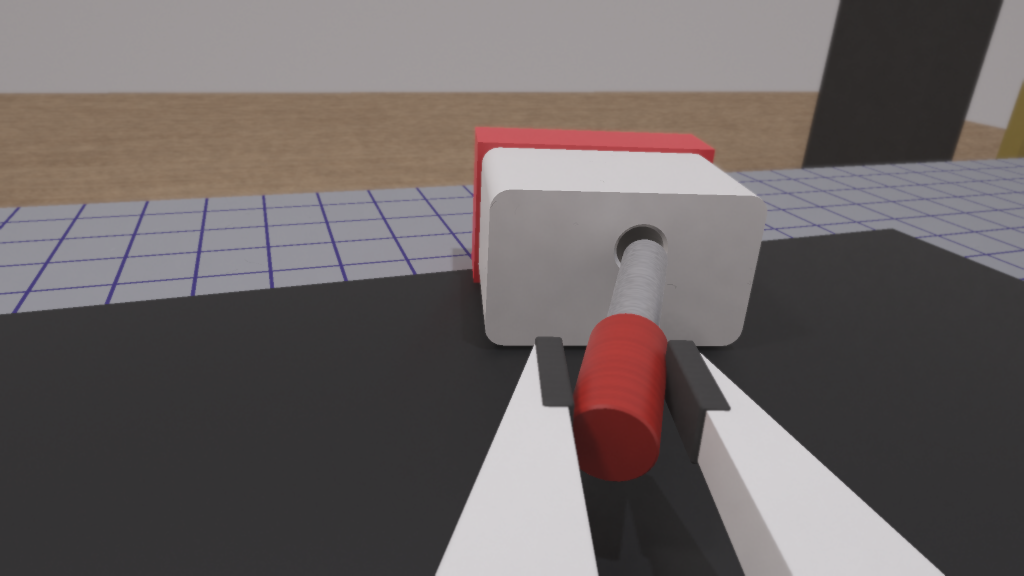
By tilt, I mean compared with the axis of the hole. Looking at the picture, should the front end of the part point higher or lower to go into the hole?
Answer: lower
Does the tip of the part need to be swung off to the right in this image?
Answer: No.
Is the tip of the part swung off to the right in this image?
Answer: Yes.
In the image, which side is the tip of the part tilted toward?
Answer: Right
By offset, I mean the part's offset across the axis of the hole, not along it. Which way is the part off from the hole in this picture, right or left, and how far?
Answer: Left, 1.0 mm
